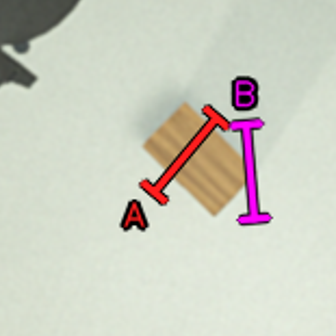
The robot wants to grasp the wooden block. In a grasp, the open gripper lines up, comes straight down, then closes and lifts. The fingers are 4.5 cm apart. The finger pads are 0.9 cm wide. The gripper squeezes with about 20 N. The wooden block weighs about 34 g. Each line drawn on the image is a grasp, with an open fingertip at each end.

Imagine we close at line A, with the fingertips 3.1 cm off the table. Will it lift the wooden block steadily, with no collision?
Yes
